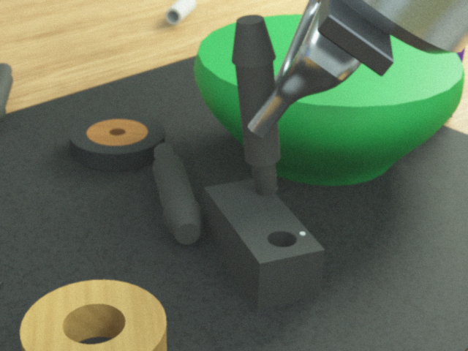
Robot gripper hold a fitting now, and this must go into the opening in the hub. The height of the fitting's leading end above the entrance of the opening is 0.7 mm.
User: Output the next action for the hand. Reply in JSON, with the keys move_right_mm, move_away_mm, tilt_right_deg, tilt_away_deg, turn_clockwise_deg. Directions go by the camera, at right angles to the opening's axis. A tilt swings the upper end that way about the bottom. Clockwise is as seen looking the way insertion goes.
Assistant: {"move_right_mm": 7.2, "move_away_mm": -32.8, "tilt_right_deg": 7, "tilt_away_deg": 3, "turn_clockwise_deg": 0}
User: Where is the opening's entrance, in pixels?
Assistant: (281, 238)
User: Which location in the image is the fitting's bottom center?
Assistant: (265, 189)
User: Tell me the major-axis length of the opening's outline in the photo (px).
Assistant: 29 px
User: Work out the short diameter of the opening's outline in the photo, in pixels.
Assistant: 16 px
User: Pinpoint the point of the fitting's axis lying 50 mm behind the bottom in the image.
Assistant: (255, 74)
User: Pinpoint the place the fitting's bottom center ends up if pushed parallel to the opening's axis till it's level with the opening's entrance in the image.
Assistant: (265, 191)
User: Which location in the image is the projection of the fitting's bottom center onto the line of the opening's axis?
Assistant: (281, 236)
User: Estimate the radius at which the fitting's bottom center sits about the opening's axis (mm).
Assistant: 33.6 mm
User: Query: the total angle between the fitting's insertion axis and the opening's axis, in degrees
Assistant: 7.8°
